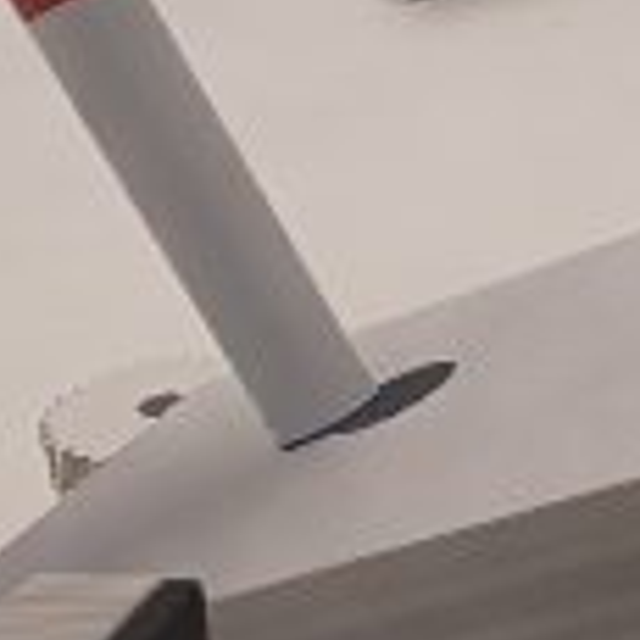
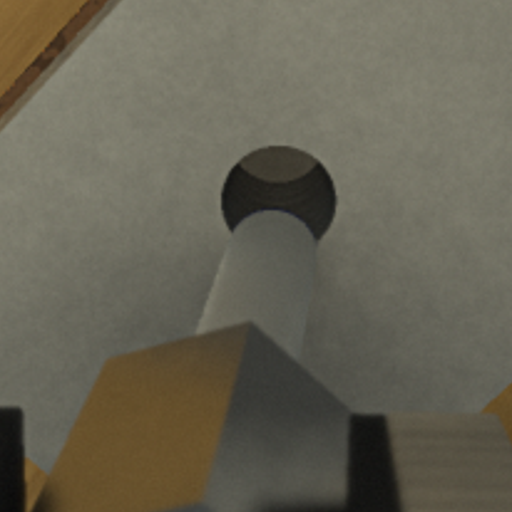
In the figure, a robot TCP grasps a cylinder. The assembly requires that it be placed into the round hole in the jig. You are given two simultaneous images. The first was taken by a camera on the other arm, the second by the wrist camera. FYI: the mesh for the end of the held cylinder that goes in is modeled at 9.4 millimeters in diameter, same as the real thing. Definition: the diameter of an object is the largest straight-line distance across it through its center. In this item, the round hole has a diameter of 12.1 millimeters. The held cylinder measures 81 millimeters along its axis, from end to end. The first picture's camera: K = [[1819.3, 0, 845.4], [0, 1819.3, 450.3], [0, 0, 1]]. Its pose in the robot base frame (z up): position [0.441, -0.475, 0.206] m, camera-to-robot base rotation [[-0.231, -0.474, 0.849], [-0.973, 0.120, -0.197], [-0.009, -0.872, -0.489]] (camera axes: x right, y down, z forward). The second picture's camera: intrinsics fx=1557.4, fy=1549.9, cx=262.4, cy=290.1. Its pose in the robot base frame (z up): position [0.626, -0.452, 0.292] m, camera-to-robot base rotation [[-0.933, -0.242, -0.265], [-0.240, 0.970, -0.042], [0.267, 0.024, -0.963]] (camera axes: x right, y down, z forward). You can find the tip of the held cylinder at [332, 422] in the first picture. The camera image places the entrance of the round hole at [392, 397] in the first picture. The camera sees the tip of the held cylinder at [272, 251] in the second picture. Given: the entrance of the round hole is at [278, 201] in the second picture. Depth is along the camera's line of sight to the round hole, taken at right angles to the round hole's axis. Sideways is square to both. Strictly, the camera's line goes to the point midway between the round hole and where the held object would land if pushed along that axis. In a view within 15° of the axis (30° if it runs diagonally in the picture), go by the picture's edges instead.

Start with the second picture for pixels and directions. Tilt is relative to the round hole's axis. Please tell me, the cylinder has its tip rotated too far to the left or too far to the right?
Too far to the right.
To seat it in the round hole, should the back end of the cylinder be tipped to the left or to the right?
right
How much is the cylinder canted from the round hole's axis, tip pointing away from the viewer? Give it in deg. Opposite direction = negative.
0
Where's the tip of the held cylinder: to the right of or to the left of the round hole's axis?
left
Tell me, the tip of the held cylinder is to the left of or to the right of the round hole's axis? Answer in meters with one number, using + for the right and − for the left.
-0.0006
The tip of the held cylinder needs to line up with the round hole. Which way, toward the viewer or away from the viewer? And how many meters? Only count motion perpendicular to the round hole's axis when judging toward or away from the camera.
0.0053 m toward
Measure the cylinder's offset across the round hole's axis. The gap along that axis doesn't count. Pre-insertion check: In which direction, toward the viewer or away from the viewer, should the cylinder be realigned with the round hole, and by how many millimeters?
Toward the viewer, 5.3 mm
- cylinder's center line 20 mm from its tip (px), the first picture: [206, 210]
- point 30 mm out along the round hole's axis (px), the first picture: [207, 73]
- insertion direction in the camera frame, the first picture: [0.39, 0.84, 0.37]
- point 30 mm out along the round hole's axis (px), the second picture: [279, 294]
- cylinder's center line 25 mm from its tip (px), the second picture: [251, 332]
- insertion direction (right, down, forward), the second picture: [0.01, -0.32, 0.95]
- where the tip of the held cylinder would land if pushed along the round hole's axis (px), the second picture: [272, 249]
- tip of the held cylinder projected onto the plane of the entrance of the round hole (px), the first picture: [335, 427]
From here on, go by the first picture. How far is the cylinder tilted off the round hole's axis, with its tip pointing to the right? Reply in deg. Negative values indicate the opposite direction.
0
